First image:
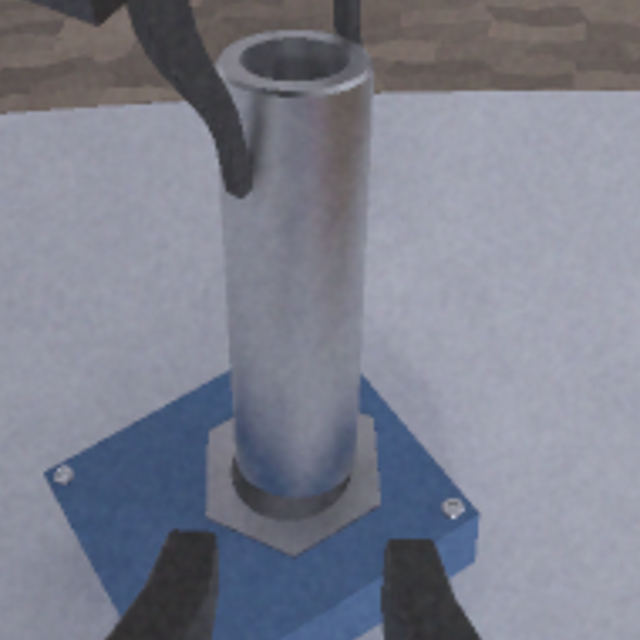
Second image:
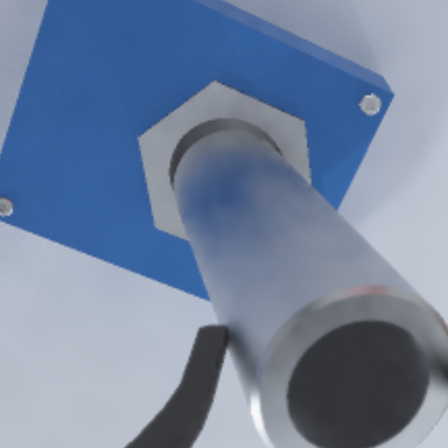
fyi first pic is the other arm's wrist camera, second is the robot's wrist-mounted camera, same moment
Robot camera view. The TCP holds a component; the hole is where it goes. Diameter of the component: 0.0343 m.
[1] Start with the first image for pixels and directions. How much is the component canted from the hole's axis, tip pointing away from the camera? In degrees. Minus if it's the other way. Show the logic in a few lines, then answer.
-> If it were straight, the component would be seen about 32° from end-on
It's seen about 44° from end-on
Its rear end leans 44 - 32 = 12° farther from the camera, so its tip points closer to the camera
Answer: -12
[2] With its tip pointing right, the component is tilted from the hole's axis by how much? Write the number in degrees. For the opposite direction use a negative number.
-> -8
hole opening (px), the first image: (291, 466)
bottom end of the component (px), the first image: (295, 452)
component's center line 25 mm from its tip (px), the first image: (295, 387)
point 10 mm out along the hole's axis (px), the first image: (287, 448)
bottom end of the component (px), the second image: (231, 187)
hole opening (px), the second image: (228, 175)
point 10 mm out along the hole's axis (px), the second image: (225, 185)
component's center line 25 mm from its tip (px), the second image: (247, 211)
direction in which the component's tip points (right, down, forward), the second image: [-0.29, -0.35, 0.89]
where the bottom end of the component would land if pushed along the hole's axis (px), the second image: (233, 180)
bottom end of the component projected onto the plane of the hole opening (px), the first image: (298, 464)
